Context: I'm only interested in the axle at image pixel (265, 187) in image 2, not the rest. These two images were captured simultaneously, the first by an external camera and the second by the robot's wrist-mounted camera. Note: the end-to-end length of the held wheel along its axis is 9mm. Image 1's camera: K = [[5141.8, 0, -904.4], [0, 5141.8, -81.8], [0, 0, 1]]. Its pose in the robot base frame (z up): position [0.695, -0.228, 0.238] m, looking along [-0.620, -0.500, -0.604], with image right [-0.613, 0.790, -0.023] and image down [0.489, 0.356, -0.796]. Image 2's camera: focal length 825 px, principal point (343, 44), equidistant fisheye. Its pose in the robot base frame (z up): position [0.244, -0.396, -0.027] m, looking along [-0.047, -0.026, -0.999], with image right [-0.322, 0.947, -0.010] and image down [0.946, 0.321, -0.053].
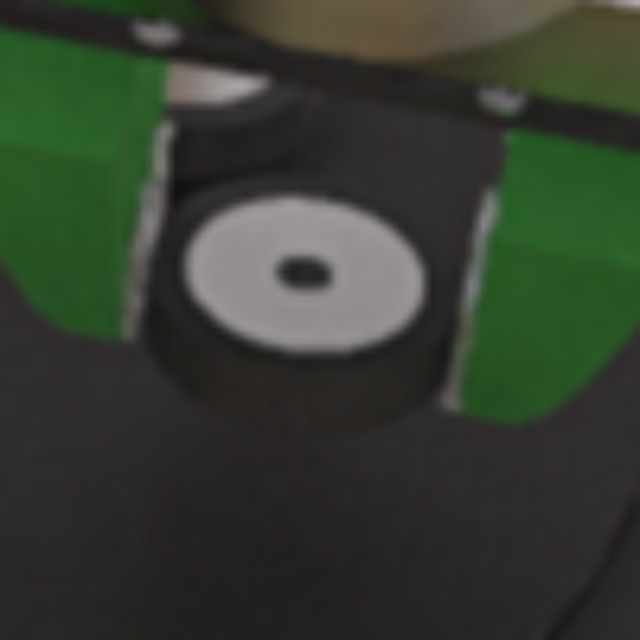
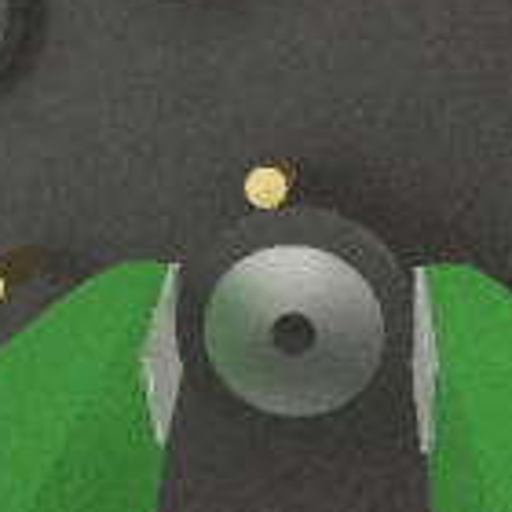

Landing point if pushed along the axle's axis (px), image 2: (300, 313)
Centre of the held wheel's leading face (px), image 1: (297, 336)
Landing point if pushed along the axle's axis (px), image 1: (296, 346)
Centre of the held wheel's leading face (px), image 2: (299, 315)
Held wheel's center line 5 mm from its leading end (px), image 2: (296, 325)
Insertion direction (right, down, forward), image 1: [0.02, 0.80, 0.60]
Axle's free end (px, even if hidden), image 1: (277, 228)
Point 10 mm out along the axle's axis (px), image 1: (287, 161)
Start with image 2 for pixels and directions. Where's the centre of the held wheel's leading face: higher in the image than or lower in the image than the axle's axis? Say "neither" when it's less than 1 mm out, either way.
Lower
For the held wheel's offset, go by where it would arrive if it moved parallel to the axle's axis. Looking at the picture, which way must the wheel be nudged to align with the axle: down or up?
Up
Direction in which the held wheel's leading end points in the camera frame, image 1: [0.05, 0.80, 0.60]
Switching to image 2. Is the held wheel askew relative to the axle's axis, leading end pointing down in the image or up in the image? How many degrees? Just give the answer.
0 degrees
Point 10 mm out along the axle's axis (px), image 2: (258, 196)
